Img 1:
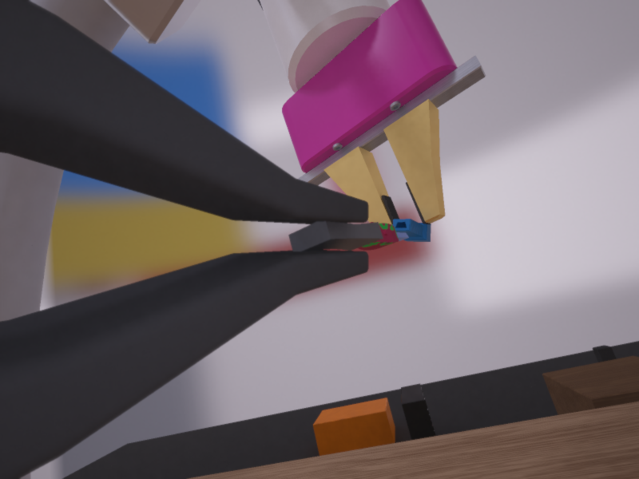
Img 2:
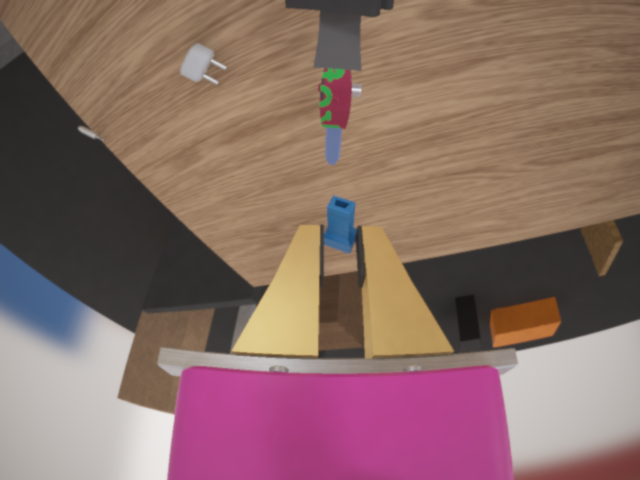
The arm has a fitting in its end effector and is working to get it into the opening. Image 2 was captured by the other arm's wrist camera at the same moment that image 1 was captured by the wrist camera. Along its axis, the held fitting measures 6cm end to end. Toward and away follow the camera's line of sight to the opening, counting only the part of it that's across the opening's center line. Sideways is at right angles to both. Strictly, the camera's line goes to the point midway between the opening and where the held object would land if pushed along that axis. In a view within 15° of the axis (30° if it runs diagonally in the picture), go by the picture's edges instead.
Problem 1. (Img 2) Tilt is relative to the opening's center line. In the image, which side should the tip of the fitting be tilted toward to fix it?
Right
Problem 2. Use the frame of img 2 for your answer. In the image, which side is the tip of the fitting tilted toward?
Left
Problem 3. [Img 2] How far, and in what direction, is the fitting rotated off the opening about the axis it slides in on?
19 degrees counterclockwise
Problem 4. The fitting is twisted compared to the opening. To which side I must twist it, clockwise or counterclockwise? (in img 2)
Clockwise
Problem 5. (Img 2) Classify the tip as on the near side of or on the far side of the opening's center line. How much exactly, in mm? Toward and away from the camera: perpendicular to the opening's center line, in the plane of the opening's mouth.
far side, 8.4 mm
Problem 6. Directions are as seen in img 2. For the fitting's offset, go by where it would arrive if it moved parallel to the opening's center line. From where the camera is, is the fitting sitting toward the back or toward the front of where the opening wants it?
back
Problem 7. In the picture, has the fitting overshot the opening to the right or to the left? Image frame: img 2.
It has overshot to the left.
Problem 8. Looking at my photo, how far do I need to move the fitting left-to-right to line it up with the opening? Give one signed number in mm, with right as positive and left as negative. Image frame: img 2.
+3.0 mm
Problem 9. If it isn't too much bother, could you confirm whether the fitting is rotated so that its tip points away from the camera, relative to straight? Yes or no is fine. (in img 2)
No
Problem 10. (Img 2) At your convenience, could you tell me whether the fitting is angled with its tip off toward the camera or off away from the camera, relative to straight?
Toward
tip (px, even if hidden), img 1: [404, 236]
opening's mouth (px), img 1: [401, 224]
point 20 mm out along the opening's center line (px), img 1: [380, 215]
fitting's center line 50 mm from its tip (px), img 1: [331, 236]
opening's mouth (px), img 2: [341, 203]
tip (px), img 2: [331, 163]
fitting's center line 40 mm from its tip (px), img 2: [339, 38]
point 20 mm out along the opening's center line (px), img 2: [342, 159]
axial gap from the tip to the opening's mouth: 9.9 mm
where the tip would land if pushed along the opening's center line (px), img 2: [332, 184]
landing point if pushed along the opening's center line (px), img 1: [413, 240]
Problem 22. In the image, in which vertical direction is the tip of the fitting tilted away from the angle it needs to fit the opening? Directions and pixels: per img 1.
Up
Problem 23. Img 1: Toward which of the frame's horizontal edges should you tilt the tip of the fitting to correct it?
Toward the bottom edge
